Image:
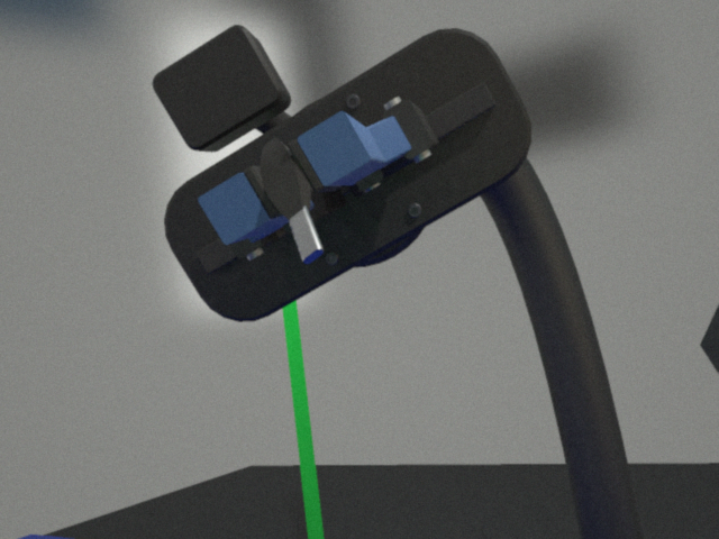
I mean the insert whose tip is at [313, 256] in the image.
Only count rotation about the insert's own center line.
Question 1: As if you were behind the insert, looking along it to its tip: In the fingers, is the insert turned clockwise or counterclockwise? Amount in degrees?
10° clockwise
